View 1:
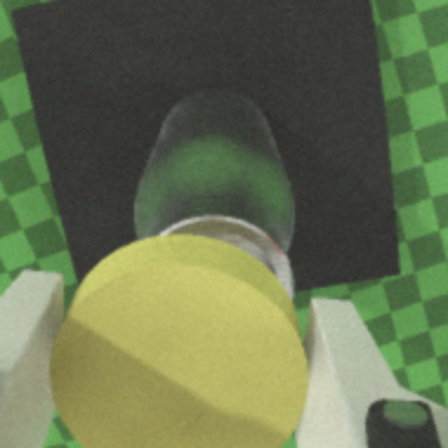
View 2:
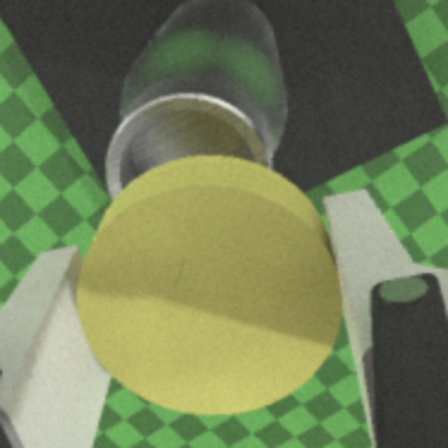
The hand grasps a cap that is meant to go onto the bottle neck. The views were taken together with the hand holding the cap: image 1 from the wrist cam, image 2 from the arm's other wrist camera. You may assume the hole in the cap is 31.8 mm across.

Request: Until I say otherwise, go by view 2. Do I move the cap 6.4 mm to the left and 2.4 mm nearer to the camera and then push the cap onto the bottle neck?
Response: Yes. It's already straight, so go ahead.
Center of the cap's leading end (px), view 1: (182,345)
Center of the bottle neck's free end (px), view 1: (213,293)
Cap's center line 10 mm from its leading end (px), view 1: (178,379)
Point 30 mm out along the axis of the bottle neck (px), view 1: (212,374)
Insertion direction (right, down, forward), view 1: [0.00, -0.40, 0.92]
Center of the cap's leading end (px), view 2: (212,269)
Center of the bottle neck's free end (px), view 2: (187,176)
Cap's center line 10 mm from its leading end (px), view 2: (209,304)
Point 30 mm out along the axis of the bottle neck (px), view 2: (171,248)
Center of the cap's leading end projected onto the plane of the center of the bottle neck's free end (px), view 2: (220,194)
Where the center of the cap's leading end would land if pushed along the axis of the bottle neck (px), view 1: (189,268)
